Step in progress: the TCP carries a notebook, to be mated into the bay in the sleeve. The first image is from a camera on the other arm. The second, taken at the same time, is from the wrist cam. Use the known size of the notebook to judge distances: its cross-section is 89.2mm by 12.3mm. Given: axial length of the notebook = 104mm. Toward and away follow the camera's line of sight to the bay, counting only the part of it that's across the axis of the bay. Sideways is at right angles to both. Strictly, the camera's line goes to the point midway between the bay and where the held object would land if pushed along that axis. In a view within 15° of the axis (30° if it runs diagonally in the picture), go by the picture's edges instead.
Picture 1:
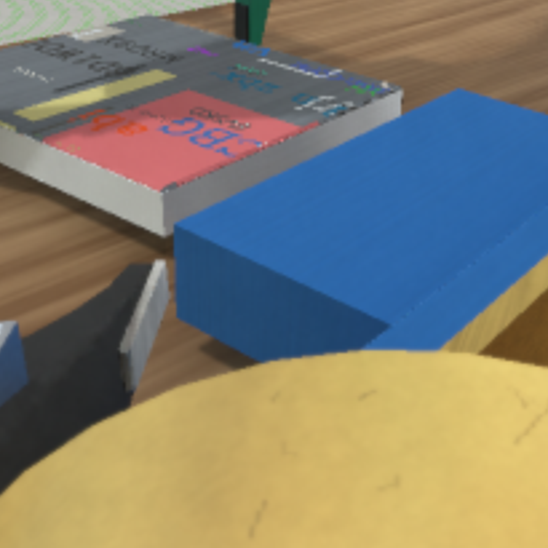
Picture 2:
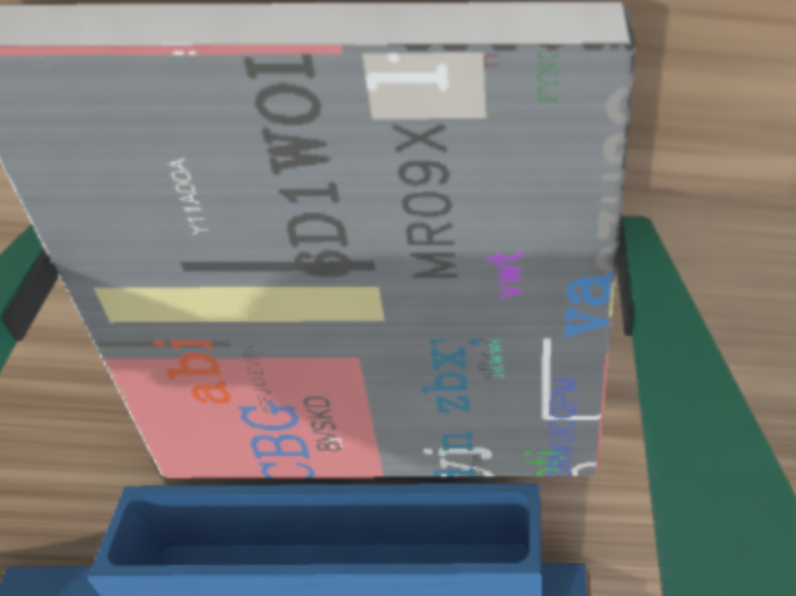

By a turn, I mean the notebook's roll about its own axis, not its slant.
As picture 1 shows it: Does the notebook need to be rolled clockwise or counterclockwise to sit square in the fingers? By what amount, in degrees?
0 degrees

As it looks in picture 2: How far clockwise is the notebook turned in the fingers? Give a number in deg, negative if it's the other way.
0
